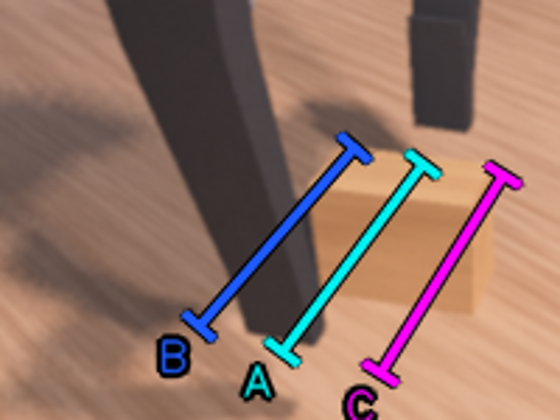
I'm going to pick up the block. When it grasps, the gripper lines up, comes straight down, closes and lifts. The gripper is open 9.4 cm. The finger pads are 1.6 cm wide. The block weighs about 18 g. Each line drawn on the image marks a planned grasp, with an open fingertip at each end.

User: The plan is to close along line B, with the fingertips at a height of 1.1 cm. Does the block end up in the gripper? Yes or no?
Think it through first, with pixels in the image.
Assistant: Open fingertips: (199, 326) and (354, 148)
Way in: clear.
Between the pads: nothing. They close 0.6 cm to the side of it.
Answer: No
